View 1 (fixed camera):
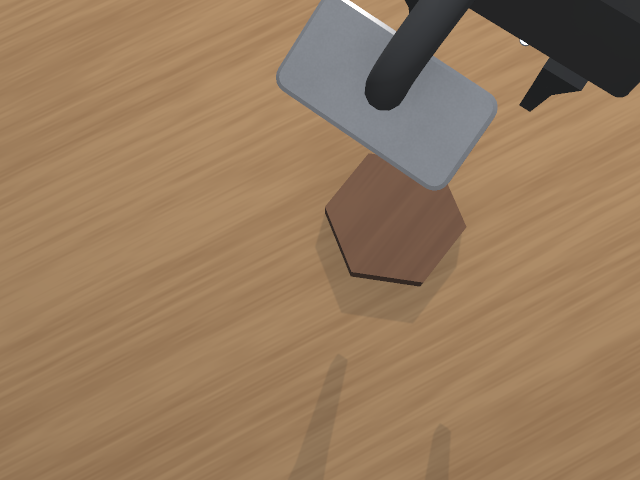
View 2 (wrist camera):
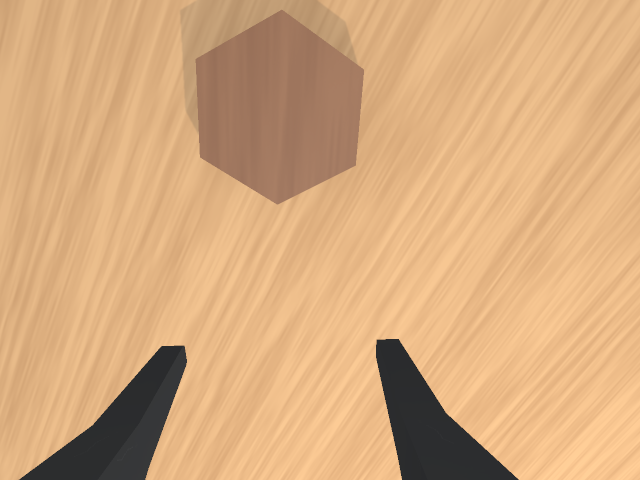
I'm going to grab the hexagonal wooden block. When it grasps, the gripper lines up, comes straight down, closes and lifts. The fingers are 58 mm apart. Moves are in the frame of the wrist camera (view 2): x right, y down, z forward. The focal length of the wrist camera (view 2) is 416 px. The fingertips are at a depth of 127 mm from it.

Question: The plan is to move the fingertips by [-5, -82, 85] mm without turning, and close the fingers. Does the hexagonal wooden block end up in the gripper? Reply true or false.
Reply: false
